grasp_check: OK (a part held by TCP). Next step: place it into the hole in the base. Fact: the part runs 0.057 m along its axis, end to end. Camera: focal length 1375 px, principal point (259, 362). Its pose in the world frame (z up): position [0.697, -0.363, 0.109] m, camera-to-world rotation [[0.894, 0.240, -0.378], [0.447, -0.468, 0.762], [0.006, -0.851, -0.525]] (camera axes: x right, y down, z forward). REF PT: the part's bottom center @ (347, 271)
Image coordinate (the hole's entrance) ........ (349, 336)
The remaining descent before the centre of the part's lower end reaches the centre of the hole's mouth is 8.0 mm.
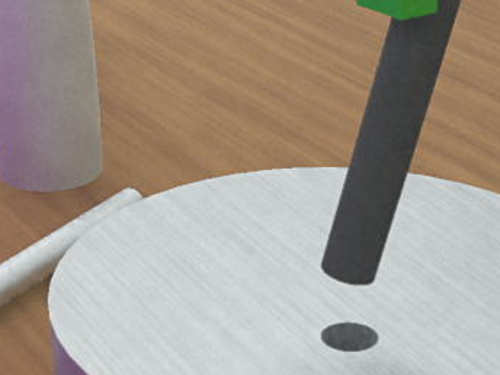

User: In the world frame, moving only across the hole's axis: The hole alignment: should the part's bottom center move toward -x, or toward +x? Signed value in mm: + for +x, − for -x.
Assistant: +1

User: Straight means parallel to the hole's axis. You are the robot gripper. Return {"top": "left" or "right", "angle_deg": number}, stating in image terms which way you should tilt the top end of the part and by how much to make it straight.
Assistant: {"top": "left", "angle_deg": 13}

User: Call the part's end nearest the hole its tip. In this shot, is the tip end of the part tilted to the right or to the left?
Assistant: It's tilted to the left.

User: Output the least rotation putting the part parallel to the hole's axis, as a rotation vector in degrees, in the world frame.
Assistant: [7, -11, 0]

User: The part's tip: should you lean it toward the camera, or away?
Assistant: away

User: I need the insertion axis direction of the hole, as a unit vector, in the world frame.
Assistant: [0.00, 0.00, -1.00]

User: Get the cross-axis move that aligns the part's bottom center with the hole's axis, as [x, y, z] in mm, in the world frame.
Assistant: [0.6, -0.1, 0.0]

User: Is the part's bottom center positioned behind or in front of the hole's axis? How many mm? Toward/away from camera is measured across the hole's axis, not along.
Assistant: 0 mm

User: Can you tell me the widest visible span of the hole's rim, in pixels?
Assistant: 58

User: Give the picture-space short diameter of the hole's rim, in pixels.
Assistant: 30

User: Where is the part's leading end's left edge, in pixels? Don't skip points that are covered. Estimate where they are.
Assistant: (320, 265)

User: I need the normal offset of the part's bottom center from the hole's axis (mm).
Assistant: 1

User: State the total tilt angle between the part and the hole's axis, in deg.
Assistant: 13
